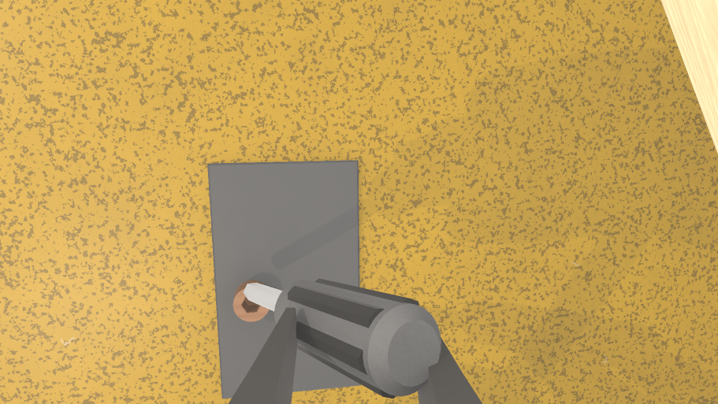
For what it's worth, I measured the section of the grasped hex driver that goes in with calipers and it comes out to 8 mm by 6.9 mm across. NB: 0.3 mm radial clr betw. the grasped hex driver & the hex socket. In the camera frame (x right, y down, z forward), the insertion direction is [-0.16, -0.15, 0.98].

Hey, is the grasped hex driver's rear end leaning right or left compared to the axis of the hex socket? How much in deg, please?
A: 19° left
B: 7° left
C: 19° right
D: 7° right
C

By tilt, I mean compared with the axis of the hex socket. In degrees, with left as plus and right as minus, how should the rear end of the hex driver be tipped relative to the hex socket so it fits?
+19°

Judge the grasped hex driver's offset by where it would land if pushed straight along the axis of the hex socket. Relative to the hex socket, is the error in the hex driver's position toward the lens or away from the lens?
Toward the lens

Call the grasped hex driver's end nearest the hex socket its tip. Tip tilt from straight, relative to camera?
12° away from the camera.

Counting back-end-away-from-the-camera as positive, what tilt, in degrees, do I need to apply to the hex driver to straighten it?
12 degrees
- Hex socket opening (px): x=251, y=304
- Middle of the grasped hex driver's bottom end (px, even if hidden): x=251, y=291
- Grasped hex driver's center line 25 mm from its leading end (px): x=273, y=299
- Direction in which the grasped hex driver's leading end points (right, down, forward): [-0.49, 0.02, 0.87]
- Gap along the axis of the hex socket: 9.5 mm
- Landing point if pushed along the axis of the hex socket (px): x=252, y=284
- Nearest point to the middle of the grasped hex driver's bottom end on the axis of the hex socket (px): x=250, y=312
